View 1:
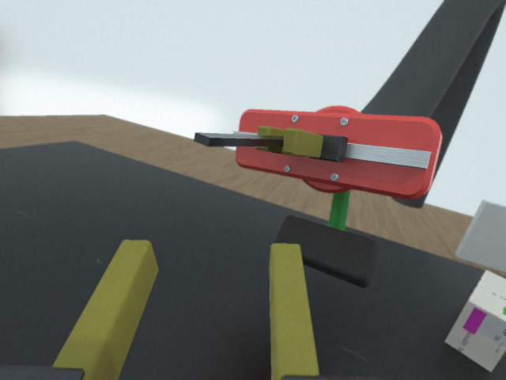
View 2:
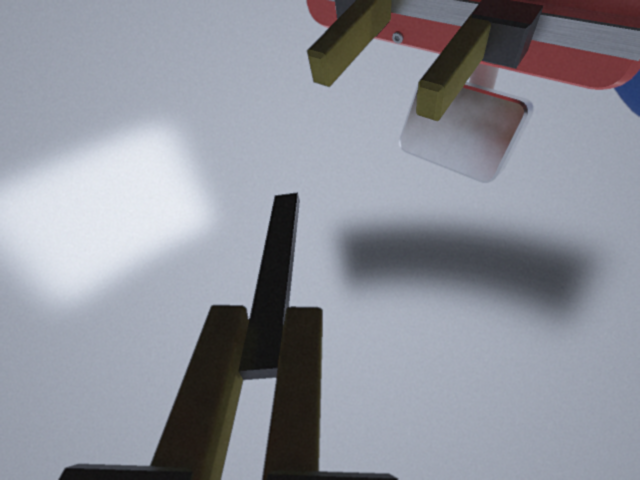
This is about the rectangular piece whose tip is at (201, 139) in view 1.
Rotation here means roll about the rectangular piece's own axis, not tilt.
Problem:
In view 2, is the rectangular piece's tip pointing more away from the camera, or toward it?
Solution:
Away

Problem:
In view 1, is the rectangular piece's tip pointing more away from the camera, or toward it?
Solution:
Toward

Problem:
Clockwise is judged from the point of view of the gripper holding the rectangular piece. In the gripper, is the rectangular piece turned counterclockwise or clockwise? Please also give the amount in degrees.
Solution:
9° counterclockwise

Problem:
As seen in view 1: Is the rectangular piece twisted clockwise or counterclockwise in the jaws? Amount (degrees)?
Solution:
9° clockwise
